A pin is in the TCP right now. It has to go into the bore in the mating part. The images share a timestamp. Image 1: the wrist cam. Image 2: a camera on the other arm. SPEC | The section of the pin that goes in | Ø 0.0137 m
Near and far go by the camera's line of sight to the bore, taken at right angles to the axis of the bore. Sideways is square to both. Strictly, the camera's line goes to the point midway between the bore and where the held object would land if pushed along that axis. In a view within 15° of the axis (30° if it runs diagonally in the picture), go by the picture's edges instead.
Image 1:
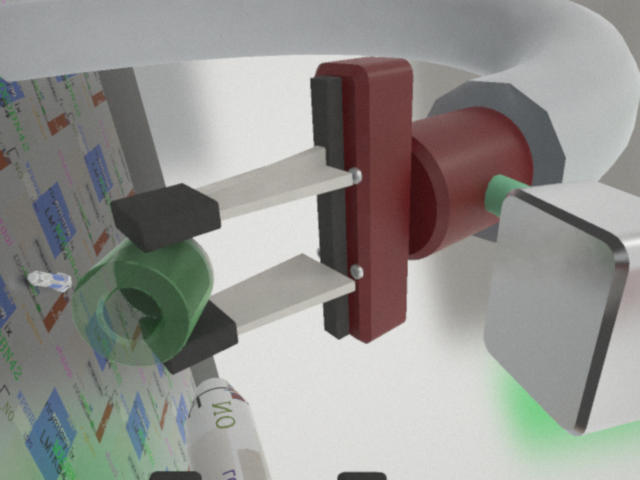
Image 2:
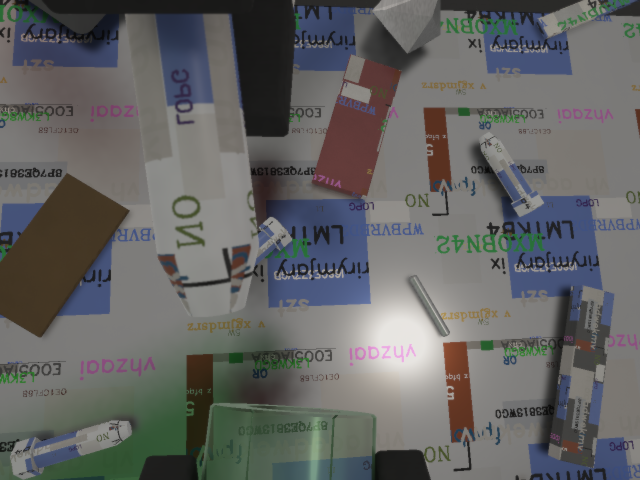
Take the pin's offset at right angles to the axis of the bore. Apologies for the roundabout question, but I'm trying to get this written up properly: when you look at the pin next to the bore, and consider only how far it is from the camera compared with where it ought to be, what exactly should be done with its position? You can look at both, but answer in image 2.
Move it farther from the camera

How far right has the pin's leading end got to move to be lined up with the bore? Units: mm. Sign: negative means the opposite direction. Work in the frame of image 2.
13.2

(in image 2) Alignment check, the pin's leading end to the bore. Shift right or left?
Right

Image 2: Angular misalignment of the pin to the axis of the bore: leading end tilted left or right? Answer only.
Right

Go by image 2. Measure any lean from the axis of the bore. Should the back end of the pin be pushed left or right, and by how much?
Right, 12°

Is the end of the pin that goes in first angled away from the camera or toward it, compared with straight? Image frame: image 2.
away

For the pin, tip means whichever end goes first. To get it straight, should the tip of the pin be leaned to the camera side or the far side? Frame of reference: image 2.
Lean it 20° to the camera side.
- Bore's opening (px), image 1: (130, 316)
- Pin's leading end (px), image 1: (212, 391)
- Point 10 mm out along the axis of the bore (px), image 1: (112, 340)
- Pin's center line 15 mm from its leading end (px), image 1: (225, 449)
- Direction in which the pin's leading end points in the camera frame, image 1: [-0.33, -0.47, 0.81]
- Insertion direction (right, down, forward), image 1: [0.04, -0.35, 0.94]
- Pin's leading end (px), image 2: (216, 310)
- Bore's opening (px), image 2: (293, 408)
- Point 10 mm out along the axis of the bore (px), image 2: (298, 349)
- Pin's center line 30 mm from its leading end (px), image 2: (189, 91)
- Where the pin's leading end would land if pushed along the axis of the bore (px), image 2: (204, 409)
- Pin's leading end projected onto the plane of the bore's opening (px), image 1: (225, 356)
